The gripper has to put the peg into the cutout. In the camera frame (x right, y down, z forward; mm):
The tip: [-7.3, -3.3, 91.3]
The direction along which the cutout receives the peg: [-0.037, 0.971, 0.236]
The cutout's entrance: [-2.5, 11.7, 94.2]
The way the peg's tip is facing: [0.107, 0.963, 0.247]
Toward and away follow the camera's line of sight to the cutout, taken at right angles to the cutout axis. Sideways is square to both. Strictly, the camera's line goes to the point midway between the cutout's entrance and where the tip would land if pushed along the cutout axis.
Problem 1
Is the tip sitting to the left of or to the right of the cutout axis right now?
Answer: left
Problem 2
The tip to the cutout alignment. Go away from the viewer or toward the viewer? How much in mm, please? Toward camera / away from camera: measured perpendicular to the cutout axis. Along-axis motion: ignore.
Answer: 0.9 mm toward
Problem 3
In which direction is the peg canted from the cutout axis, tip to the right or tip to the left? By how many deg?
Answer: 8 deg right
